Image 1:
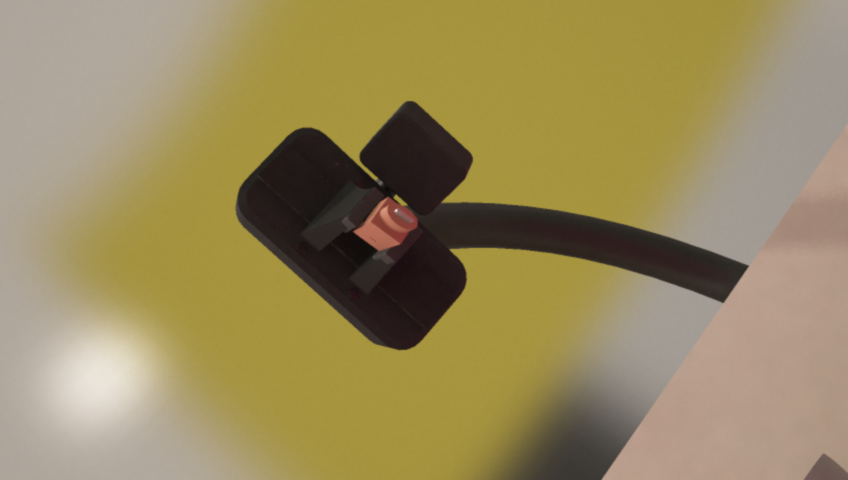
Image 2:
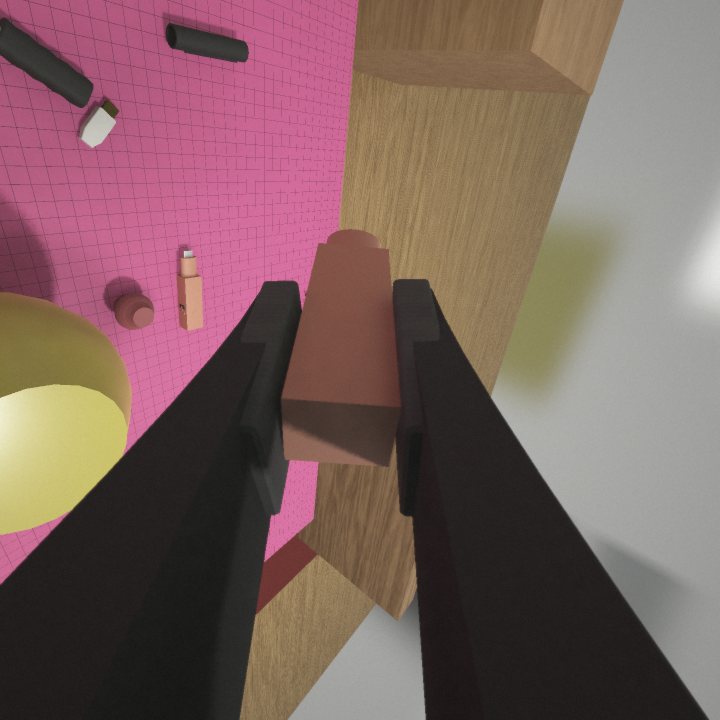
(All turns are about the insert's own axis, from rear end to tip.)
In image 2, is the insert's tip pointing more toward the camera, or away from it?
Away
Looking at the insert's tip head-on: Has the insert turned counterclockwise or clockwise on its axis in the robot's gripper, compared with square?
Counterclockwise
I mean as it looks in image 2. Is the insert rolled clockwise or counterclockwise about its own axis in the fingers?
Clockwise
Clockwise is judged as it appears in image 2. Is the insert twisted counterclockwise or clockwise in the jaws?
Clockwise
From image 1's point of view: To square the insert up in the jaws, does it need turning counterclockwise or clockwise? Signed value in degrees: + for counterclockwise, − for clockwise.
-6
